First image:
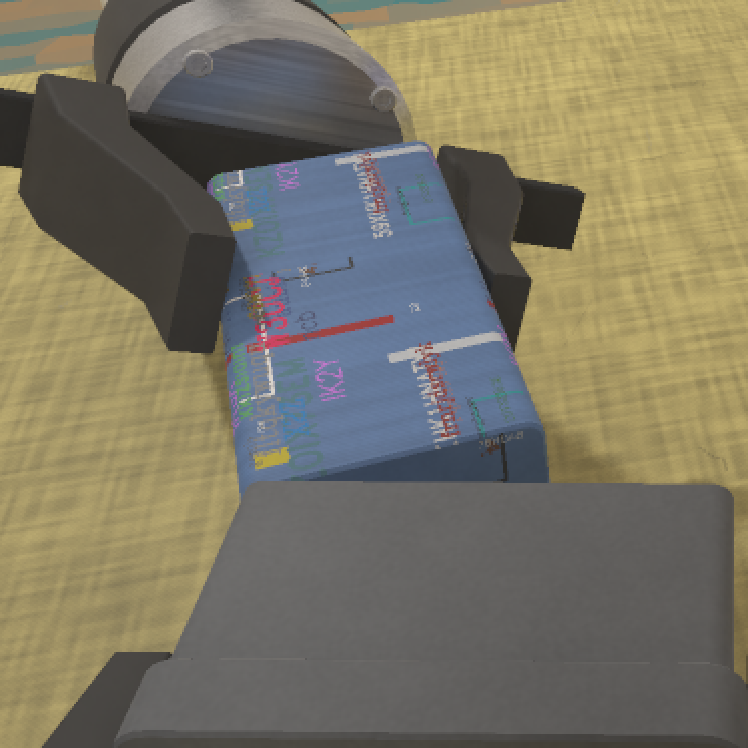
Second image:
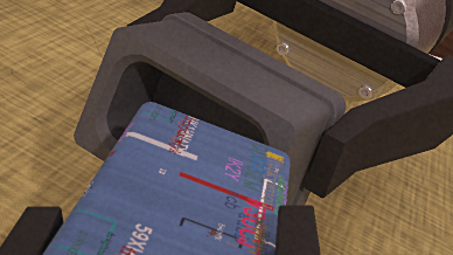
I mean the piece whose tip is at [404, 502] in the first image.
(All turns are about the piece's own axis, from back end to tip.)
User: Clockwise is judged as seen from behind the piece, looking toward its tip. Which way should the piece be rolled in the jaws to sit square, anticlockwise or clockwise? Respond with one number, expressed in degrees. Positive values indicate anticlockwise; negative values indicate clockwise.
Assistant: 22
